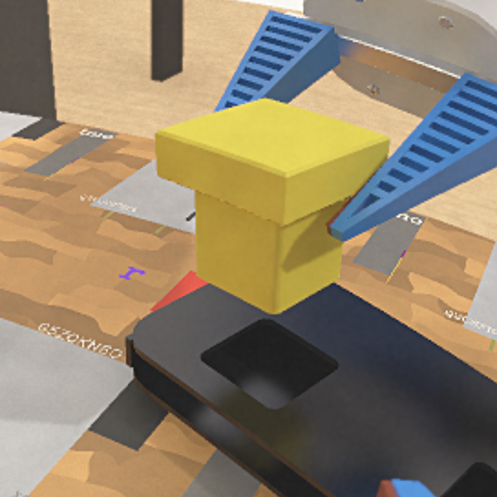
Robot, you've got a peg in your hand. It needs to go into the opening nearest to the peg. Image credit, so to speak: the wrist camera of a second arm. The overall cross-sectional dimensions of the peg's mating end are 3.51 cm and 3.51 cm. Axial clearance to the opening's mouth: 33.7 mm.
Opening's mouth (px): (270, 360)
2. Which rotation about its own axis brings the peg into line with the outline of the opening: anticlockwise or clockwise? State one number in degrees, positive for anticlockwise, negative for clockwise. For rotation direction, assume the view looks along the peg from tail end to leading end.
-0.5
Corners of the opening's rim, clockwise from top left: (194, 356), (266, 315), (343, 365), (274, 412)
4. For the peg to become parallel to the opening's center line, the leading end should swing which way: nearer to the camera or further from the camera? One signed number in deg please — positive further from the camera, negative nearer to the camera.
+2.4
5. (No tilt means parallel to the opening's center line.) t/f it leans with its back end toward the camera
false
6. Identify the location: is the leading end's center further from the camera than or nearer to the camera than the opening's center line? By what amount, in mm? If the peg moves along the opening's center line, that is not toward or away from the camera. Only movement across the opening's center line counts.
Further, 3 mm
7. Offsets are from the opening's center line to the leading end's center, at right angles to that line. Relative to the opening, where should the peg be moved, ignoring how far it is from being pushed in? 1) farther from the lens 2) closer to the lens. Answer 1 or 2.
2
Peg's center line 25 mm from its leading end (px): (271, 206)
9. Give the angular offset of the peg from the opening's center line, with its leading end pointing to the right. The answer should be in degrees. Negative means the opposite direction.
+3.1
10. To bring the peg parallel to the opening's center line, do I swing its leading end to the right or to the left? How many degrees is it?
Left, 3.1°
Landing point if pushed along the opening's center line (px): (259, 352)
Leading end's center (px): (268, 274)
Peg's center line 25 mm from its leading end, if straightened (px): (275, 208)
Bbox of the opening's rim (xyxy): [194, 315, 343, 412]
